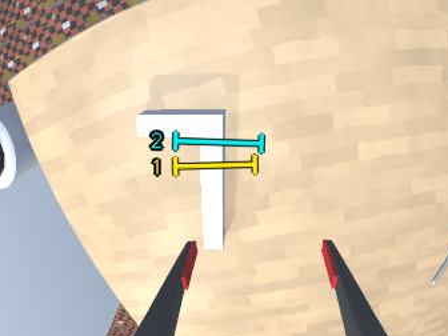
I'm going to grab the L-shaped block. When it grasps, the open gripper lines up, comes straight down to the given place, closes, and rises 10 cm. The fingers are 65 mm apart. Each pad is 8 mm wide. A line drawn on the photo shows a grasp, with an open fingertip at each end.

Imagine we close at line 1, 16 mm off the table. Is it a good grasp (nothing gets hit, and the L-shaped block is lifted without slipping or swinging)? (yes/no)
yes
